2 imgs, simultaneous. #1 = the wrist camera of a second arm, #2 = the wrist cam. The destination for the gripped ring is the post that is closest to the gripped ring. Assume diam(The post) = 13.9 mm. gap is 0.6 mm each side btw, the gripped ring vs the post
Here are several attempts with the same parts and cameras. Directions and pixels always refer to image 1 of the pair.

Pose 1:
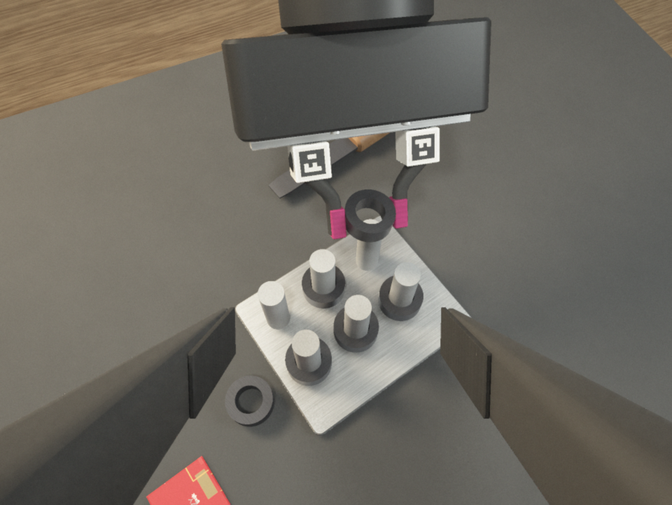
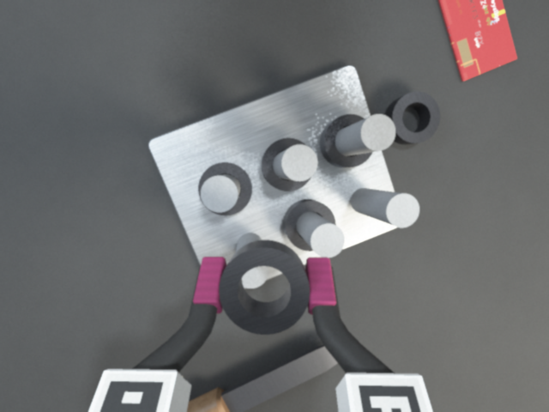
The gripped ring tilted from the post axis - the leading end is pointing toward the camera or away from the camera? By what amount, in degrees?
2 degrees toward

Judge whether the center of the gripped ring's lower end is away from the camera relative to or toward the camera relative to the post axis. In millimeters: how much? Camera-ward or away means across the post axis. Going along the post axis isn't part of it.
6.2 mm toward

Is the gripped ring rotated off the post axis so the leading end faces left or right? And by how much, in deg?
6 degrees left

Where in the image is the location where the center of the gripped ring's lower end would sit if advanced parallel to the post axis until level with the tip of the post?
[365, 239]

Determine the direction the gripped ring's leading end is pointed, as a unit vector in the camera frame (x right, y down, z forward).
[-0.11, 0.46, 0.88]

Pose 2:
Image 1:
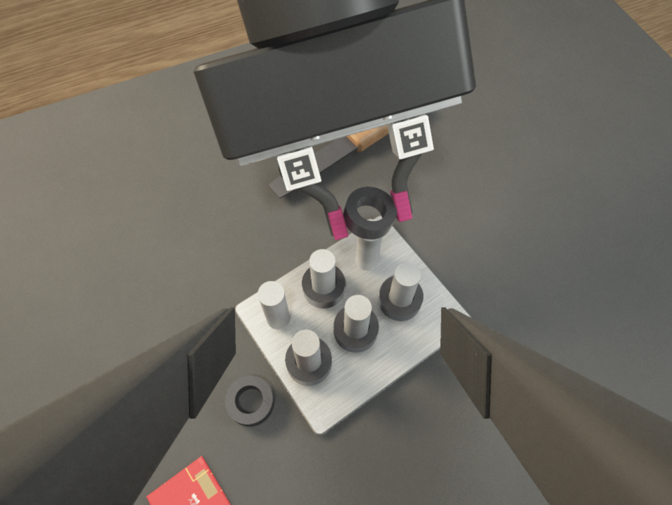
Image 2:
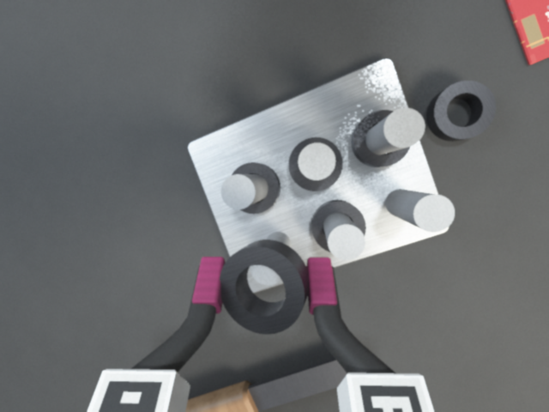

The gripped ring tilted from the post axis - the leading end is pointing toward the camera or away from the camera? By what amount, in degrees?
3 degrees toward

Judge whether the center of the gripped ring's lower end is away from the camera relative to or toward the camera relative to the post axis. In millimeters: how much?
5.5 mm toward

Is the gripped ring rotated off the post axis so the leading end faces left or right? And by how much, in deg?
8 degrees left

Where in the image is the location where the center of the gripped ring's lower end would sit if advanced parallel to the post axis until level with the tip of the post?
[365, 238]

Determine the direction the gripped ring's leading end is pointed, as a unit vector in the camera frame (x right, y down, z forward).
[-0.15, 0.47, 0.87]

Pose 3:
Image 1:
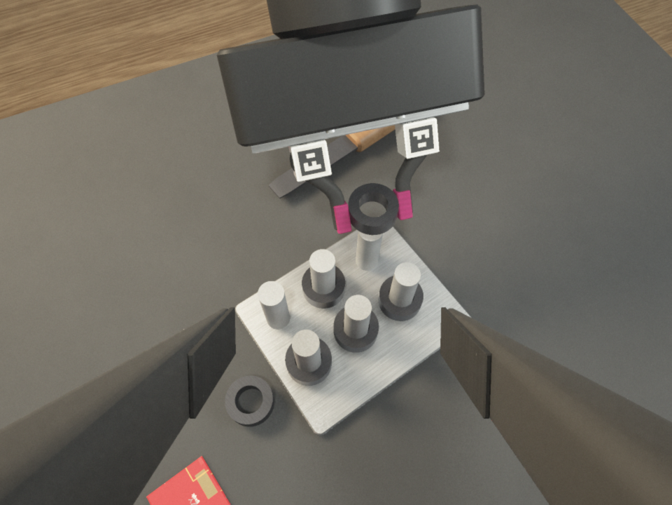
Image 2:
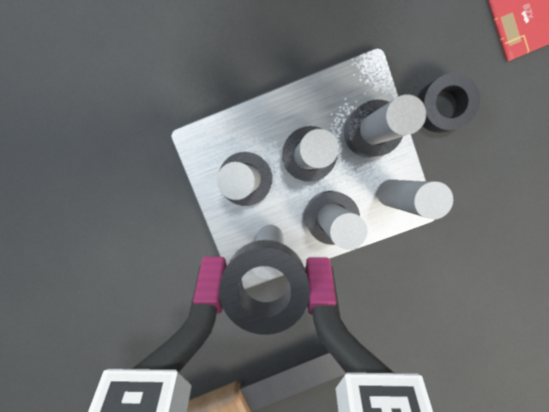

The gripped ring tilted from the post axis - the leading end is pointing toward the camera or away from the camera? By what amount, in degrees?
0 degrees

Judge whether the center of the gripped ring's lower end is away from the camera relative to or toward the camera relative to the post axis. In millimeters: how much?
0.1 mm away

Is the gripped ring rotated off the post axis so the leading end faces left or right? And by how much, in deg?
0 degrees

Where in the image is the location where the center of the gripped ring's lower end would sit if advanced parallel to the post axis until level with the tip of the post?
[370, 229]

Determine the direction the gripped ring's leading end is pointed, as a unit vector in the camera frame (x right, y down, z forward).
[0.00, 0.45, 0.89]

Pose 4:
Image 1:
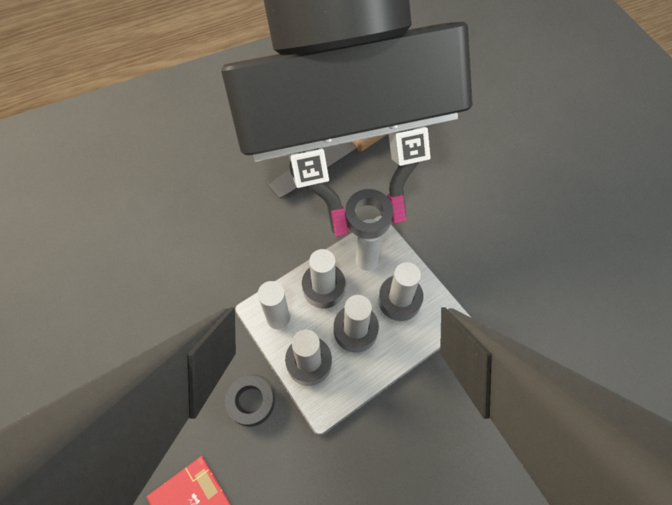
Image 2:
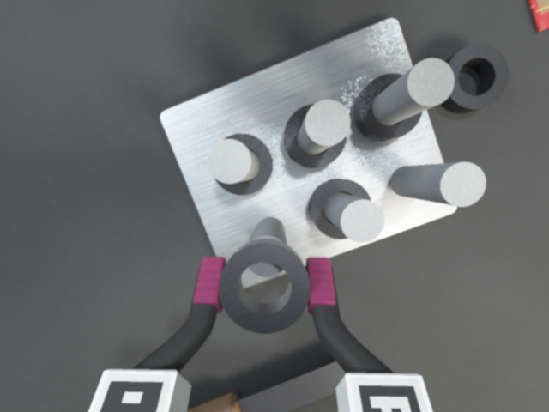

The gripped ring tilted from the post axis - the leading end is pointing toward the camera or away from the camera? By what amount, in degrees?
5 degrees away

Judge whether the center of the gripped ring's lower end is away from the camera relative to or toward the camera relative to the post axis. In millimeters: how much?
6.0 mm away

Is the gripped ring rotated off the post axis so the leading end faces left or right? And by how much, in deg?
1 degree left

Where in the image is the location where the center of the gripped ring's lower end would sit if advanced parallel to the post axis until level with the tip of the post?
[367, 220]

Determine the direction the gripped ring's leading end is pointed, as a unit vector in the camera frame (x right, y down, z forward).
[0.00, 0.36, 0.93]

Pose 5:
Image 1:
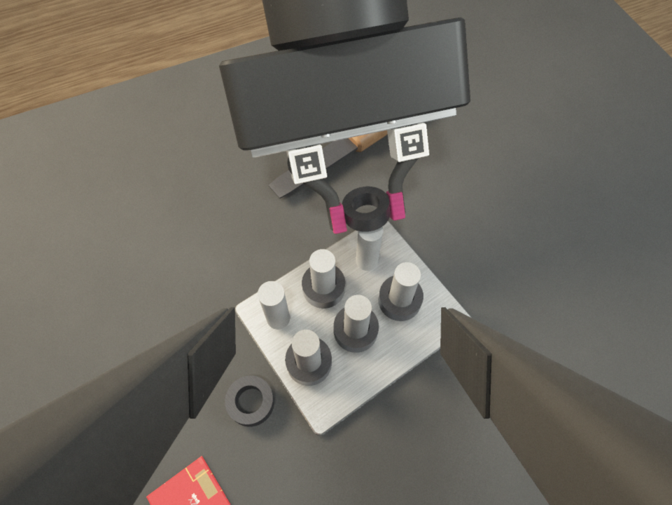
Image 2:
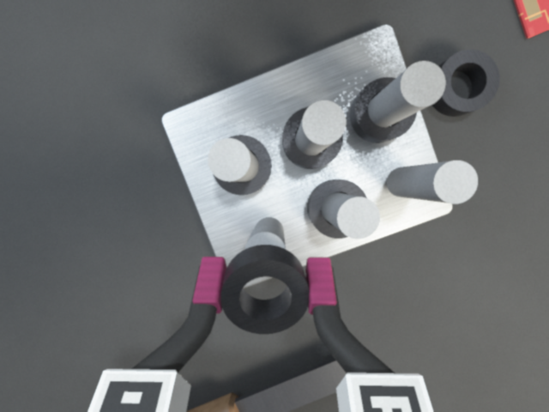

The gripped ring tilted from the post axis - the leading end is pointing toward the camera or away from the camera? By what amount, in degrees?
12 degrees toward

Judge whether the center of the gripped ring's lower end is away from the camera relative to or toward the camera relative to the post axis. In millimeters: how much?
7.4 mm away

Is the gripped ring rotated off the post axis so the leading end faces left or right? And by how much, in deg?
9 degrees right

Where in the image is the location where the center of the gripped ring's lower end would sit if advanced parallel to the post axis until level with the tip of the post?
[366, 218]

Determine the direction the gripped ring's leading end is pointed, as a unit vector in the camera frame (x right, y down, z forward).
[0.13, 0.64, 0.76]

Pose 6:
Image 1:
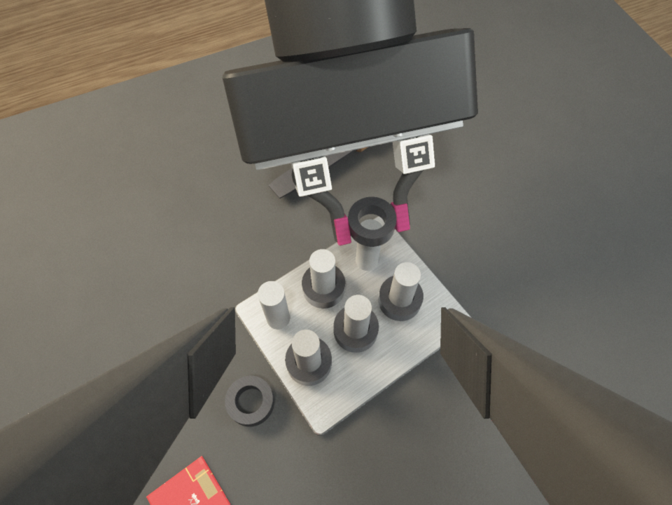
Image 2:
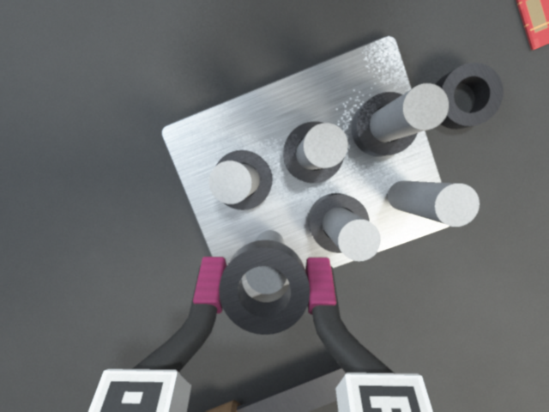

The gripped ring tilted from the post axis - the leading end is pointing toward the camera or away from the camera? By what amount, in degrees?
0 degrees

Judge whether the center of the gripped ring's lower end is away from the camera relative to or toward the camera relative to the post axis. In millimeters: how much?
0.0 mm

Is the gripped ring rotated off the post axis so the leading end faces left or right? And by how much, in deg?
0 degrees

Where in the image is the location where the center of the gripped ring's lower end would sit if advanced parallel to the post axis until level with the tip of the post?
[370, 230]

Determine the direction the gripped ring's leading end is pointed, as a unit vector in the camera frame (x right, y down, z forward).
[0.00, 0.45, 0.89]
